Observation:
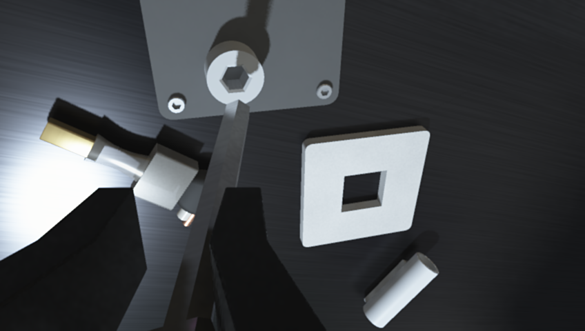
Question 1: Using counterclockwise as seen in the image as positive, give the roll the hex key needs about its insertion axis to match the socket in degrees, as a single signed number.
-23
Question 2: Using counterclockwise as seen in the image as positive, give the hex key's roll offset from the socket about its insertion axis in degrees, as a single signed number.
23
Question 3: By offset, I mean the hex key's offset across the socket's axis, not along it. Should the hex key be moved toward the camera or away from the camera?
toward the camera
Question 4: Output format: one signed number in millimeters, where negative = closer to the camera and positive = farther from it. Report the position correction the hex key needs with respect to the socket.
-4.1
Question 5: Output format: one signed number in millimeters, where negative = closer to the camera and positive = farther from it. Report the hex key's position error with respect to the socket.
4.1
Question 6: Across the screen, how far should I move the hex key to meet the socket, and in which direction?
2.4 mm to the right
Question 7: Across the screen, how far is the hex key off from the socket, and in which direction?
2.4 mm to the left
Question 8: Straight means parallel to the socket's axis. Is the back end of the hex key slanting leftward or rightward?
It slants leftward.
